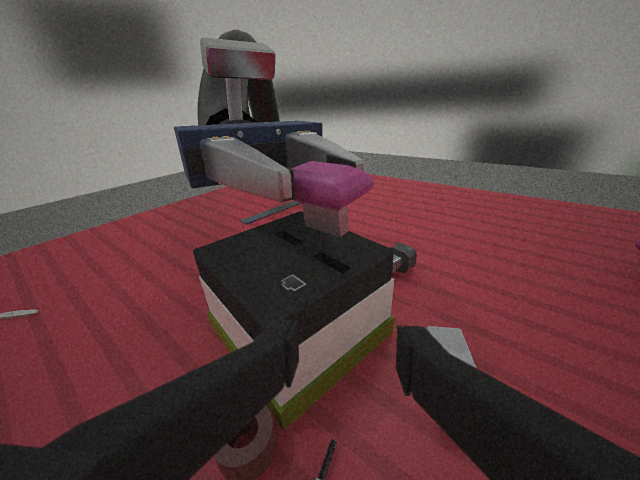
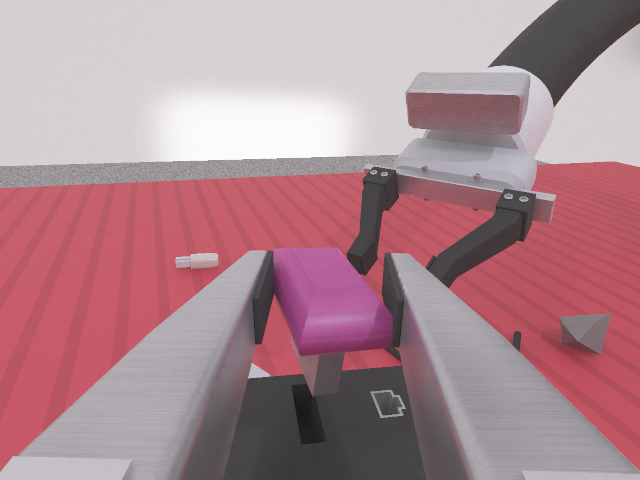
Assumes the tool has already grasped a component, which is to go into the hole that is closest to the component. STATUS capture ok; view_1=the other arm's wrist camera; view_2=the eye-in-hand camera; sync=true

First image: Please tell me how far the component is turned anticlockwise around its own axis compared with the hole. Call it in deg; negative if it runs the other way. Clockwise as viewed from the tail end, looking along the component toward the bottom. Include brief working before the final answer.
Across its bottom, its midline runs from x=310, y=223 to x=343, y=234
Matched to the hole, that would run from x=312, y=222 to x=342, y=235
So it's rolled about 7° anticlockwise
=> 7
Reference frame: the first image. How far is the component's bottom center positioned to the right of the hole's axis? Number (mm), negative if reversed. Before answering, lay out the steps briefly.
Bottom at x=326, y=228, hole at x=331, y=261
Gap along the axis ≈ 24.5 mm
Pushed straight in, it lands at x=327, y=260
Its miss has a component of 3.7 px to the left
Scale that way ≈ 1.43 px/mm
Offset = 3.7 / 1.43 = 2.6 mm
=> -2.6
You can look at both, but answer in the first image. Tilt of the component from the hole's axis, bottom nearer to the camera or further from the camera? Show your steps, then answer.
Bottom at x=326, y=228
30 mm back along its center line: x=321, y=185
If it were straight, that would be at x=324, y=184
The difference has a component of 0.7 px nearer to the camera
At about 0.49 px/mm, that's 0.7 / 0.49 = 1.4 mm
Its tail end leans asin(1.4 / 30) = 3° that way, so its bottom points further from the camera
=> further
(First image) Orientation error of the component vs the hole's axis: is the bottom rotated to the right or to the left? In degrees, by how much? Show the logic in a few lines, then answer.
Bottom at x=326, y=228
30 mm back along its center line: x=321, y=185
If it were straight, that would be at x=324, y=184
The difference has a component of 3.1 px to the left
At about 1.66 px/mm, that's 3.1 / 1.66 = 1.9 mm
Its tail end leans asin(1.9 / 30) = 4° that way, so its bottom points to the right
=> right, 4°
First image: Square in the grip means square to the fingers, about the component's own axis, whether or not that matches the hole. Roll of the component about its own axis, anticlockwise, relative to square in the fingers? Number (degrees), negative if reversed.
19
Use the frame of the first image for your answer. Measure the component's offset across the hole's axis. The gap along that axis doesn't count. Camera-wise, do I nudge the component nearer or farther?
nearer
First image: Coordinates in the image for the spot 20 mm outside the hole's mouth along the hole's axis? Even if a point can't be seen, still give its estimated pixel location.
x=330, y=236
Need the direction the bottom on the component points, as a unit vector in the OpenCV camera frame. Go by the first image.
[0.11, 0.85, 0.51]
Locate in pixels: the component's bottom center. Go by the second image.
x=312, y=366
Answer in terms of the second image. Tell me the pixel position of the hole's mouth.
x=307, y=411
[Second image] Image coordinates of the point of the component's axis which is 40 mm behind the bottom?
x=326, y=268
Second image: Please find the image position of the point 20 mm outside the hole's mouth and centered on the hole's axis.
x=309, y=370
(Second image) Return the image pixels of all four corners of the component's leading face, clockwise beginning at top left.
x=291, y=343, x=311, y=342, x=335, y=393, x=312, y=396
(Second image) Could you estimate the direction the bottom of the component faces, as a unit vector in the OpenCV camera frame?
[-0.13, 0.92, 0.37]
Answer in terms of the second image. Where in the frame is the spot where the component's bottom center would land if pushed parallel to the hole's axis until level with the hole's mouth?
x=309, y=418
